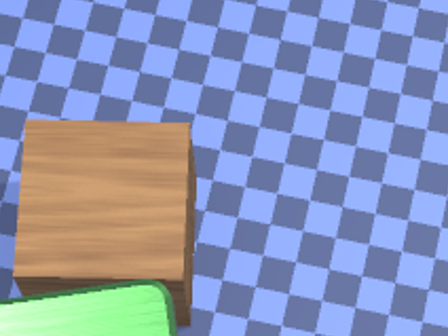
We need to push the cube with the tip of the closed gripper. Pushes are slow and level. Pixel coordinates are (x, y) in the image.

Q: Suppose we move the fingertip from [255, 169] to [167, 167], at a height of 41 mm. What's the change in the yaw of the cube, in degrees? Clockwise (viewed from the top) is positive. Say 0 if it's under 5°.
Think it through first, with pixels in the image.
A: In the image, it goes mostly left.
The center of mass is at [110, 225]. Projected to the push's height, it's at [107, 215].
The push's line passes above the center of mass.
Pushing left, above the center of mass, turns it counterclockwise.
Answer: -9
